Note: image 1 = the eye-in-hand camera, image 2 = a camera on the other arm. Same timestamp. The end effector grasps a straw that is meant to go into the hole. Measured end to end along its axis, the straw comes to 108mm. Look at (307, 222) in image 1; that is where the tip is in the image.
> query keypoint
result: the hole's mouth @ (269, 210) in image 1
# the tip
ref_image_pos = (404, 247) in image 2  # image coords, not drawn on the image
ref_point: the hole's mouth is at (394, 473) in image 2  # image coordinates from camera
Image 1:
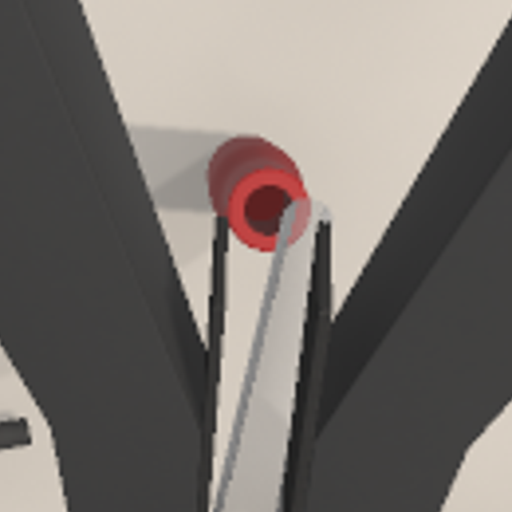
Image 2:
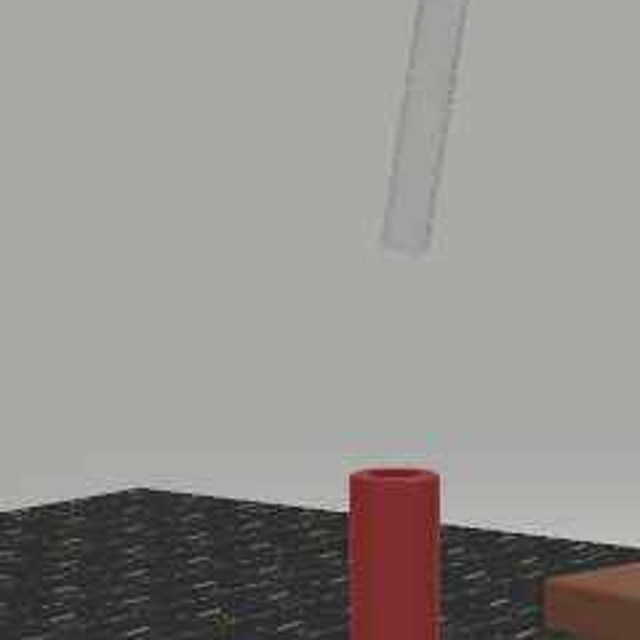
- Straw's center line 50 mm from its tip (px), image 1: (275, 381)
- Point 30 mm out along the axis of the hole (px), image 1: (278, 225)
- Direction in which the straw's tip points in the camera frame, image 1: [0.19, -0.44, 0.88]
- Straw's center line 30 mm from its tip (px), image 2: (439, 25)
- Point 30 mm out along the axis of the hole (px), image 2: (392, 245)
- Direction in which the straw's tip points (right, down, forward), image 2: [-0.15, 0.95, 0.27]
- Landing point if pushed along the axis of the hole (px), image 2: (405, 469)
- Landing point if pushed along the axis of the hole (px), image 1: (294, 207)
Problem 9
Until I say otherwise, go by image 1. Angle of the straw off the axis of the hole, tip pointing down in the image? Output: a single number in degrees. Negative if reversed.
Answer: -15
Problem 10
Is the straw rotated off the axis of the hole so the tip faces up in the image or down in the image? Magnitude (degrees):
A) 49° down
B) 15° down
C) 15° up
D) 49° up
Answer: C
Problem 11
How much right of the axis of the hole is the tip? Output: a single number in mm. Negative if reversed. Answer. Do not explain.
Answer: 3.6
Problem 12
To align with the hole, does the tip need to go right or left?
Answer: Left
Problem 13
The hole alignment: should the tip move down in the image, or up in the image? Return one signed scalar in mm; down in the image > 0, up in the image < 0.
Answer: 0.4
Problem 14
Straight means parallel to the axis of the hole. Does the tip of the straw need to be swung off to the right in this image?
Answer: No.
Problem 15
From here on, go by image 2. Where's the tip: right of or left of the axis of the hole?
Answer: Right
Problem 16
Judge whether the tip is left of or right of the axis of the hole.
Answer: Right
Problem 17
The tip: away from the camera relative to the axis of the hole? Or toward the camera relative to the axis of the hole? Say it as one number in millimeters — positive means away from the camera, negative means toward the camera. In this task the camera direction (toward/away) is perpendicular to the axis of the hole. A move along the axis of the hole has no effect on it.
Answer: 3.3
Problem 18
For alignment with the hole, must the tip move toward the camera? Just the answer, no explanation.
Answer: Yes
